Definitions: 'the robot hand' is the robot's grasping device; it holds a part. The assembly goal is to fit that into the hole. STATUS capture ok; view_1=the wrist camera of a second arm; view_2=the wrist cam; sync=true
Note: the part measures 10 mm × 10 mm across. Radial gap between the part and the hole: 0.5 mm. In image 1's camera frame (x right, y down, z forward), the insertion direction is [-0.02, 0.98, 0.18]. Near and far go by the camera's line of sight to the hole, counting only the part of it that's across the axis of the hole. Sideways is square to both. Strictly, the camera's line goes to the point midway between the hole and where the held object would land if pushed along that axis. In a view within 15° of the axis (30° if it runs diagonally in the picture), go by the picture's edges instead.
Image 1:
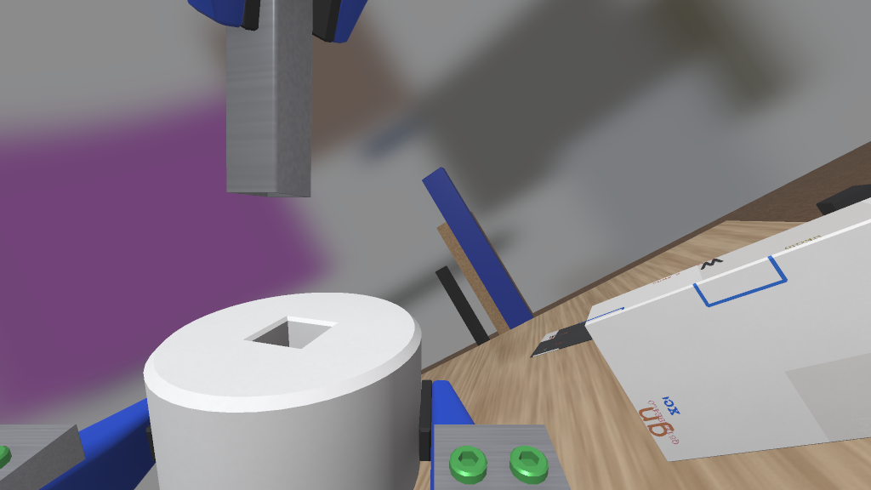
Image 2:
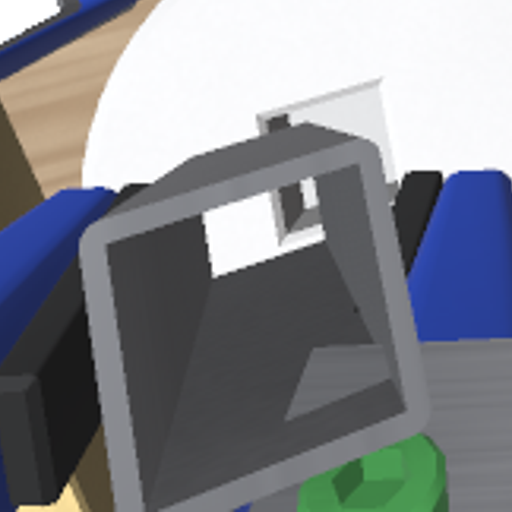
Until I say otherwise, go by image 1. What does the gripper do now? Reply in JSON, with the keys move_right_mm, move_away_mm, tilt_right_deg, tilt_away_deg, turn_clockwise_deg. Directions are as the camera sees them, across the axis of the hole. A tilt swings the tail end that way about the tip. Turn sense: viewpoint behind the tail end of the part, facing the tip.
{"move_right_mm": 2.4, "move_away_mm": 2.6, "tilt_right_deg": -3, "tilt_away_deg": -6, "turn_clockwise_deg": 0}

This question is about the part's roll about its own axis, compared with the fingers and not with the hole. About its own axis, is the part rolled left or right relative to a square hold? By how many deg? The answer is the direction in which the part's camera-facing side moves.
right, 15°
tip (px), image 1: (270, 194)
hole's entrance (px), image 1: (293, 330)
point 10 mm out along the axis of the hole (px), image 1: (290, 282)
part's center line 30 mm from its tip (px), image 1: (271, 19)
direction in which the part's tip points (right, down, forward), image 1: [-0.03, 1.00, 0.05]
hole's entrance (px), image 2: (333, 159)
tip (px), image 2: (260, 203)
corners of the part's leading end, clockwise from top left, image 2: (182, 159), (313, 119), (336, 246), (204, 292)
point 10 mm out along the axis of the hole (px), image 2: (324, 170)
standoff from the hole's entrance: 26.9 mm
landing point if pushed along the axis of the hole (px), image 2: (295, 168)
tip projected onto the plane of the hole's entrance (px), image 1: (280, 337)

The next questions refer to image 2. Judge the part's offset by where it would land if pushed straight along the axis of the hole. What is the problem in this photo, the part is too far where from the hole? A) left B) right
A

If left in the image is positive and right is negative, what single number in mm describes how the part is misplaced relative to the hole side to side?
+3.5 mm
